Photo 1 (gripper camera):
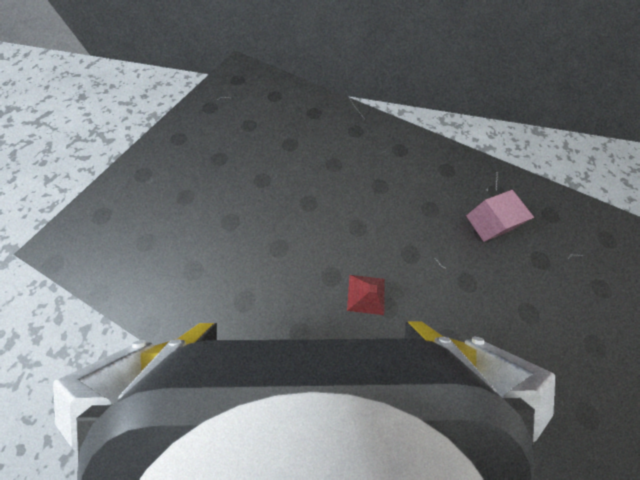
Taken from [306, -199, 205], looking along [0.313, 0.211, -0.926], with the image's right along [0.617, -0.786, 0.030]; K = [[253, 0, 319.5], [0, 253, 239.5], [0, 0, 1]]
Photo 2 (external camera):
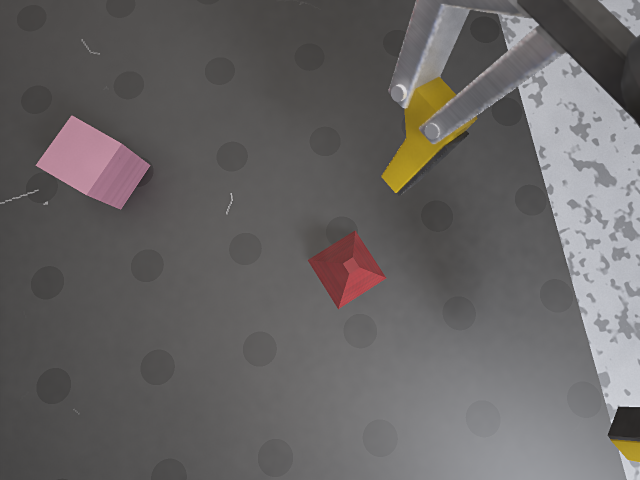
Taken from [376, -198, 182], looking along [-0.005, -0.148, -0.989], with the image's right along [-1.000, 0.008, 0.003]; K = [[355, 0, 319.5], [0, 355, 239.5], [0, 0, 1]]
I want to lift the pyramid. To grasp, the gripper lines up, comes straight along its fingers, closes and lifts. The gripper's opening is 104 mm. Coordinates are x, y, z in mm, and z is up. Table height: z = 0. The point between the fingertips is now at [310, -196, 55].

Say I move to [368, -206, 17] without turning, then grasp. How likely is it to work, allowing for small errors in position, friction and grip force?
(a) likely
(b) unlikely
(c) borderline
c
